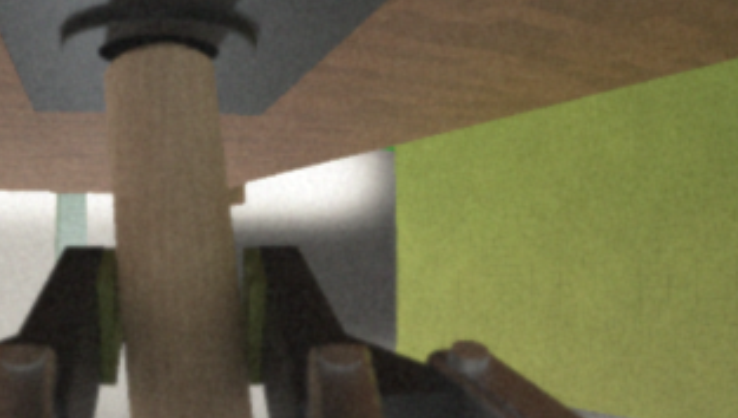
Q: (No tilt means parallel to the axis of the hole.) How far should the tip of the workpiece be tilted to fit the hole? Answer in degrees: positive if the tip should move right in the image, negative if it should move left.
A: +5°
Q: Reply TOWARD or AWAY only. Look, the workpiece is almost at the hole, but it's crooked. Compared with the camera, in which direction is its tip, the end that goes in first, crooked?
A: AWAY
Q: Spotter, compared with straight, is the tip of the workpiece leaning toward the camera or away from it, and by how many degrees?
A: Away from the camera, 11°
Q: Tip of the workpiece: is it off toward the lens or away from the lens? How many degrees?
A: Away from the lens, 11°
